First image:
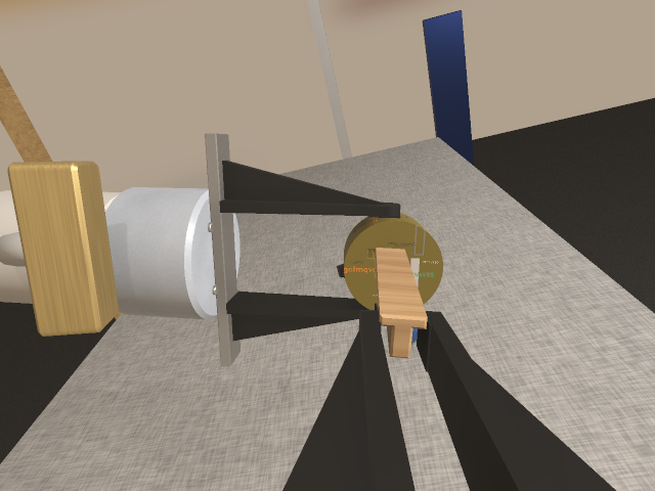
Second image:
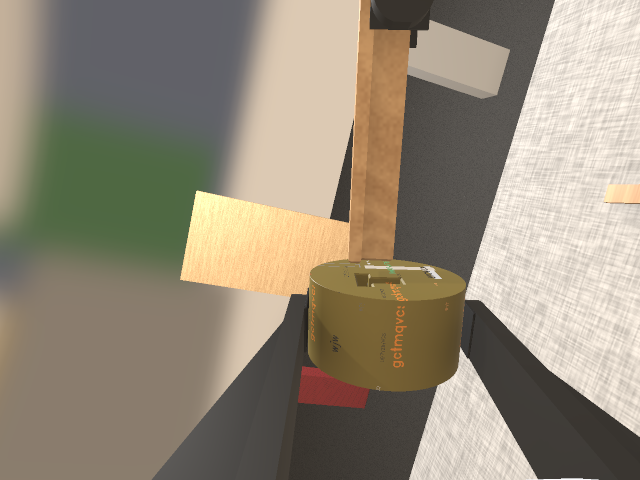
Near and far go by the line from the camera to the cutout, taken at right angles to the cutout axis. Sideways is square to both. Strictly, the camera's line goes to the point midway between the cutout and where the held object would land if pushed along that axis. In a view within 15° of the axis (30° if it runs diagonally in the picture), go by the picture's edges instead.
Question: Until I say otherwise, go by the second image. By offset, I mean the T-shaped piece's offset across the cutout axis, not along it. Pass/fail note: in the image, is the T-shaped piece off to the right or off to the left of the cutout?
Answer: Off to the left
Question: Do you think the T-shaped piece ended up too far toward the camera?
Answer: No
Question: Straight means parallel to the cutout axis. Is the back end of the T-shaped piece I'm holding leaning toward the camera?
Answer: Yes.
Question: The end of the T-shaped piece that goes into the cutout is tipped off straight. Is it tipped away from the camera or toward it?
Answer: away
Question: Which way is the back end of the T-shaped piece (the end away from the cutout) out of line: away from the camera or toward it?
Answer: Toward it
